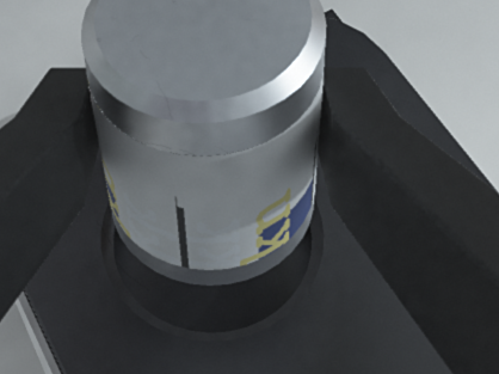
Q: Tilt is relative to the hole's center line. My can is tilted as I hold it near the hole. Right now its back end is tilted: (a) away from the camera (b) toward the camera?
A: a
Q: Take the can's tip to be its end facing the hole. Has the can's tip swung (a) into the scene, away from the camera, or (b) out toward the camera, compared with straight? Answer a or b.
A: b
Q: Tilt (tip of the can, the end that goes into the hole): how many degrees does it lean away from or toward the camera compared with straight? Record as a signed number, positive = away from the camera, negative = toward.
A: -4°
